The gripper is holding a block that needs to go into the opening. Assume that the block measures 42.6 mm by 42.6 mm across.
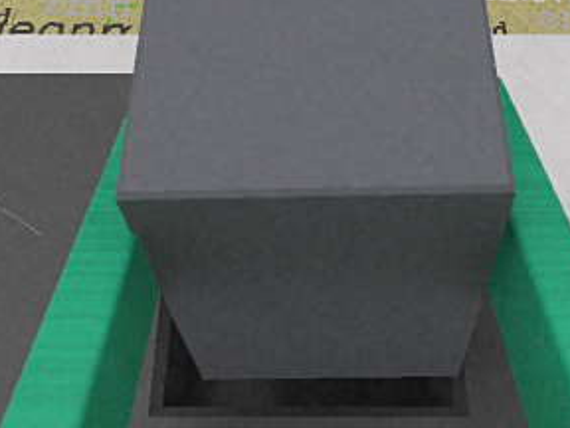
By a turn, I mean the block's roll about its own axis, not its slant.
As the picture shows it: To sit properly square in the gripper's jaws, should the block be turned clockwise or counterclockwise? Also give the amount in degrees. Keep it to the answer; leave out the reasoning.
0 degrees

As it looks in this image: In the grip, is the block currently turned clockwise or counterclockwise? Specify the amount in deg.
0 degrees
